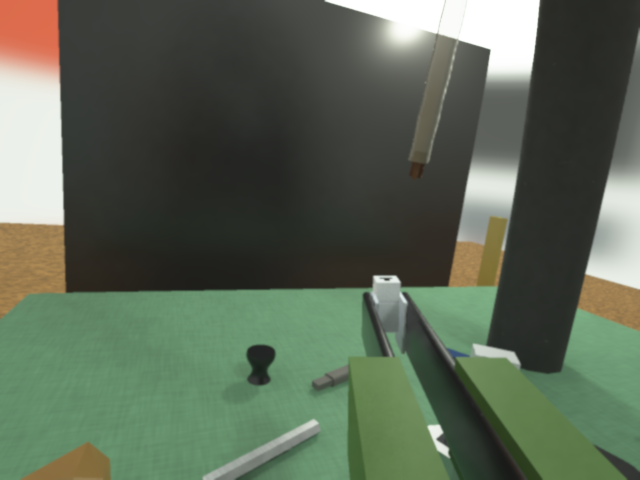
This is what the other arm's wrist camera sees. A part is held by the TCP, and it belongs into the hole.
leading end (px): (414,177)
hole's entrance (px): (386,279)
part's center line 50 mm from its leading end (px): (446,43)
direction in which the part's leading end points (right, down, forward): [-0.09, 0.87, 0.48]
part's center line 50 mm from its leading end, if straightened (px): (420,49)

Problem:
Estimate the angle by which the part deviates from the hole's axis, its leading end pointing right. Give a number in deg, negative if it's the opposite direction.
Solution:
-10

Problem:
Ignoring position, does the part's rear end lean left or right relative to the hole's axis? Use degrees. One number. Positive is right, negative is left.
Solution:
10

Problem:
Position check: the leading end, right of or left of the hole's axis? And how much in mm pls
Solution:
right, 10.3 mm

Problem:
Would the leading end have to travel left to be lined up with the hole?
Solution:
yes

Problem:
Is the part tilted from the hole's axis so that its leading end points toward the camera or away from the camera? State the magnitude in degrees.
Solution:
away, 16°

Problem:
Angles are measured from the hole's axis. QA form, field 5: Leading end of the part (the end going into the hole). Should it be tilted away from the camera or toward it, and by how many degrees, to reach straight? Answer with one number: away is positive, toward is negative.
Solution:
-16°

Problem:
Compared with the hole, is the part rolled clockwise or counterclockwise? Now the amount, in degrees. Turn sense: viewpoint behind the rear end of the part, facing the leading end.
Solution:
Hard to tell from this view: somewhere between 37° clockwise and 1° counterclockwise. I'd look again from closer, or from another side.
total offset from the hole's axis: 10.4 mm
